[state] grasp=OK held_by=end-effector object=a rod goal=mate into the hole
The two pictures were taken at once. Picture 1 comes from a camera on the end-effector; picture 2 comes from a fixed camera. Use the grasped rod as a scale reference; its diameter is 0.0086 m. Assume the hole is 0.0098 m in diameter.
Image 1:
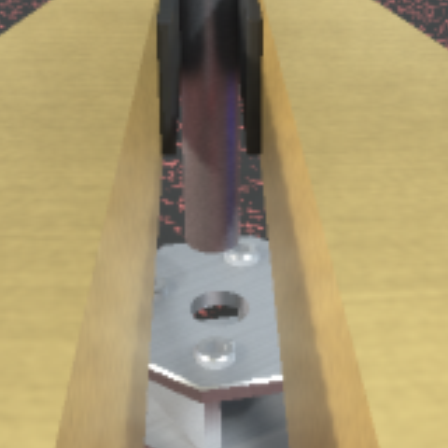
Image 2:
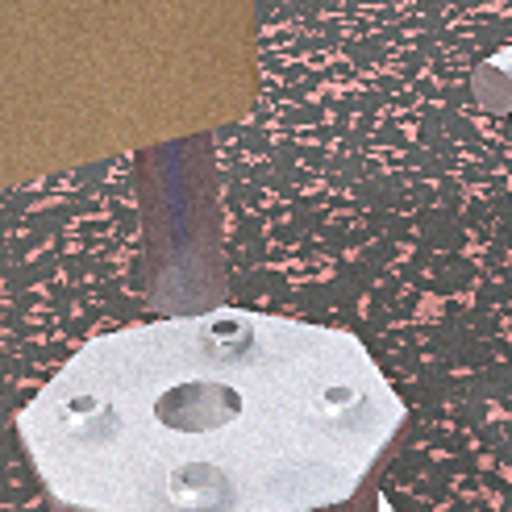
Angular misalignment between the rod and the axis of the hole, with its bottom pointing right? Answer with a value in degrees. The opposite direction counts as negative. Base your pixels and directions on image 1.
0
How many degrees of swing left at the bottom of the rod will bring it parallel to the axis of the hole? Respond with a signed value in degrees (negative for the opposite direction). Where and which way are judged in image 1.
0
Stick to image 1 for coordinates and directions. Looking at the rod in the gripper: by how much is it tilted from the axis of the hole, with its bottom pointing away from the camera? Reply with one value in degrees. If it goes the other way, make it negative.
0
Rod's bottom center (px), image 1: (212, 238)
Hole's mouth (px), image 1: (219, 308)
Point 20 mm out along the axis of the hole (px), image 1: (218, 205)
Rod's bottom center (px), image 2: (187, 296)
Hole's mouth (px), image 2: (198, 406)
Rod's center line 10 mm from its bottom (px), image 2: (179, 217)
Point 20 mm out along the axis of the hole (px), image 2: (184, 253)
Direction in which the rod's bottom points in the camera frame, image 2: [0.00, 0.82, 0.57]
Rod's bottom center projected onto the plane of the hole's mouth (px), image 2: (196, 401)
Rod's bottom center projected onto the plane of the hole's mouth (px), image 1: (213, 308)
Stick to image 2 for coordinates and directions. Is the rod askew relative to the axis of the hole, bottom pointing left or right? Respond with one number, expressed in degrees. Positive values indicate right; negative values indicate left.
0
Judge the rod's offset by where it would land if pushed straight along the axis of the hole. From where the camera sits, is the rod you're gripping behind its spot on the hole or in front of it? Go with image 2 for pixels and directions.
Behind
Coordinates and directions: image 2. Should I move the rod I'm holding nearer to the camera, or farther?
I should move it nearer.
